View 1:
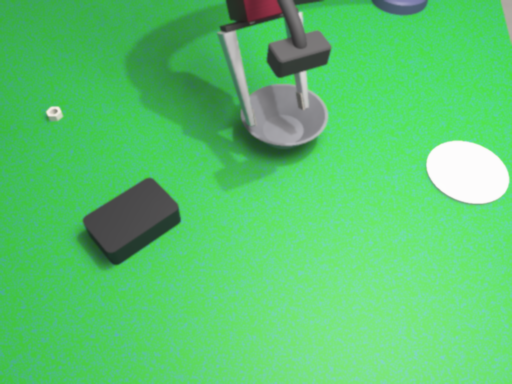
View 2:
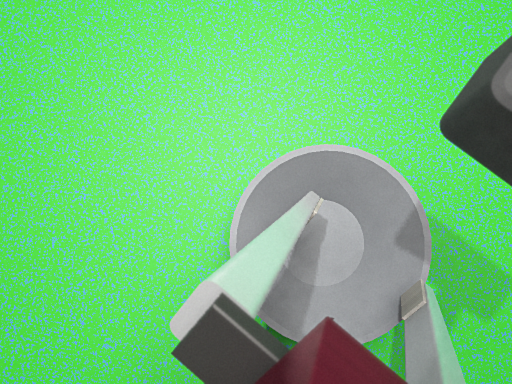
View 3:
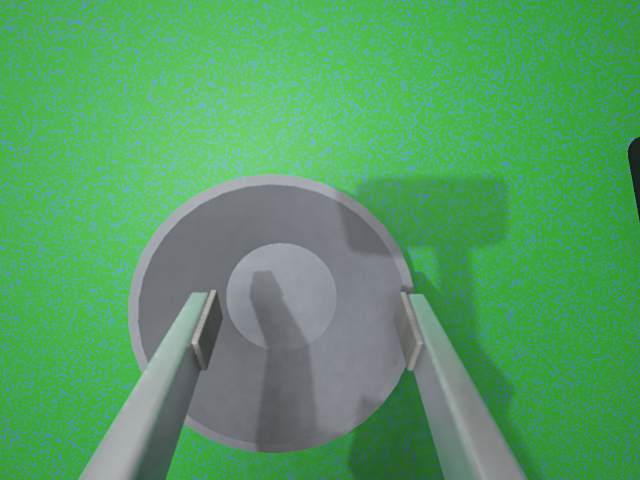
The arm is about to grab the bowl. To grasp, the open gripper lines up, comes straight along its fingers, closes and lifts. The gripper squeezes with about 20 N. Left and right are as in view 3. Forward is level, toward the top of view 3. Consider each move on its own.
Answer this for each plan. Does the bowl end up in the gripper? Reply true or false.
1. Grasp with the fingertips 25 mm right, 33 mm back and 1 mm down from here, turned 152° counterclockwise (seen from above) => false
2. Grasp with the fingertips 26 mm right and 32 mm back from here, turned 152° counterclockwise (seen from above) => false
